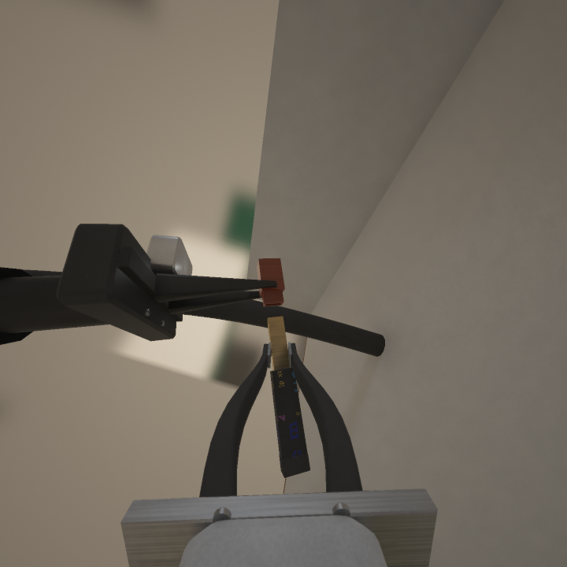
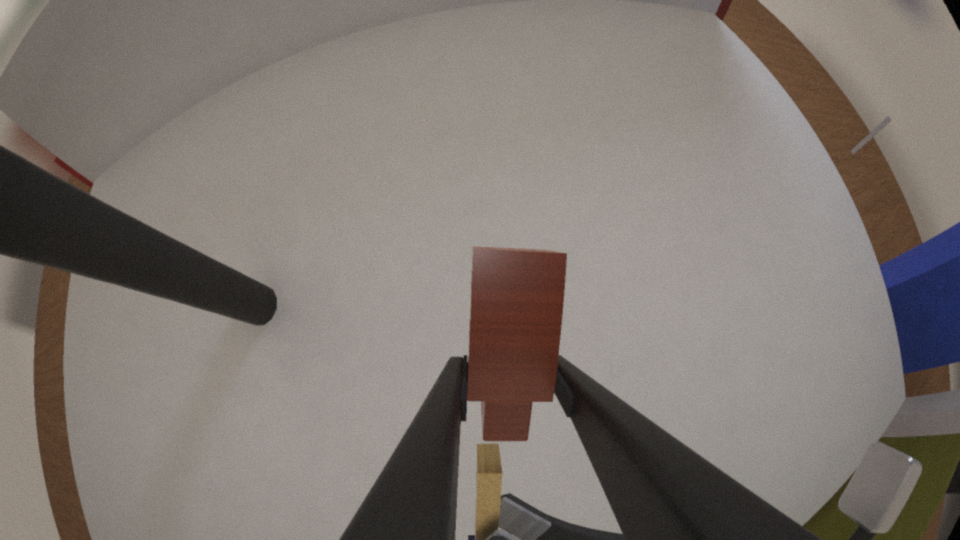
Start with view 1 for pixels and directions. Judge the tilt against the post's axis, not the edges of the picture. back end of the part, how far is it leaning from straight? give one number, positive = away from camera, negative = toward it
-2°
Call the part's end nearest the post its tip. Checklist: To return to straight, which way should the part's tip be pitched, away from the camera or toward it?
The tip should be pitched 2° toward the camera.
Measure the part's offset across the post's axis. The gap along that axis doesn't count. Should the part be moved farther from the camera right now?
Yes
